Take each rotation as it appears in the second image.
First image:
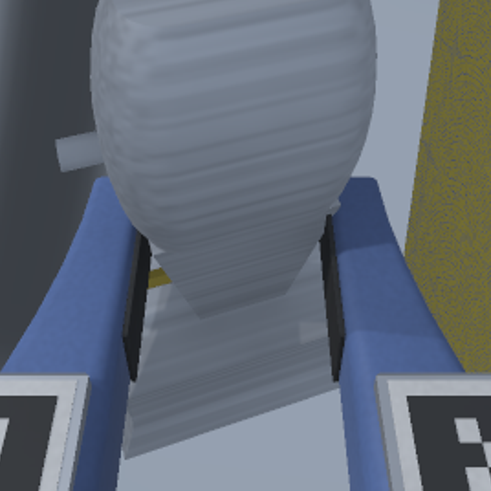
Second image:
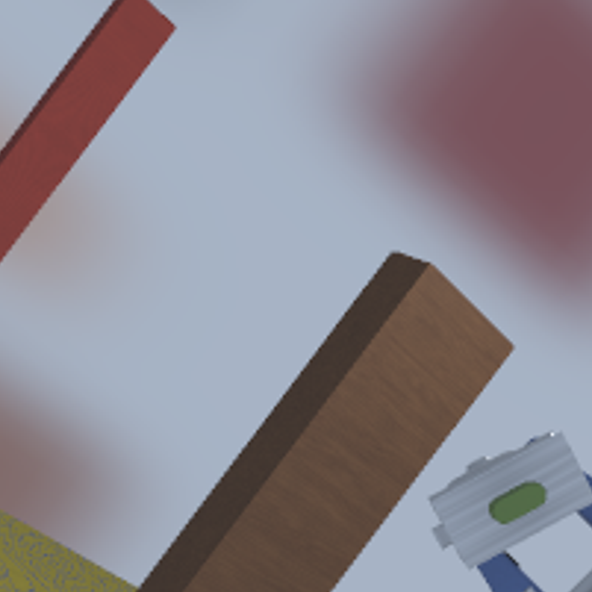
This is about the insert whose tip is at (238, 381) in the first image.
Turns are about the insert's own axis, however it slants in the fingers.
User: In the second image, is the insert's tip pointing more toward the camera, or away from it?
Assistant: toward
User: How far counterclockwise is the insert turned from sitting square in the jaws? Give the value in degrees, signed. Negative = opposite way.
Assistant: -18
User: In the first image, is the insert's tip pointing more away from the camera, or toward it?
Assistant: away
